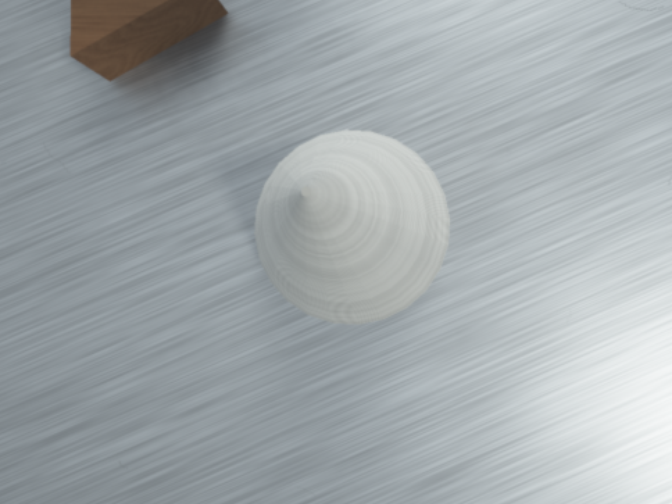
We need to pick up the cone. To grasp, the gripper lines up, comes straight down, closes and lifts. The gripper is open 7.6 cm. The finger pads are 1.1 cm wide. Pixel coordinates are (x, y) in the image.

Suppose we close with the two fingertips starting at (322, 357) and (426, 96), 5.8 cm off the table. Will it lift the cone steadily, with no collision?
No.
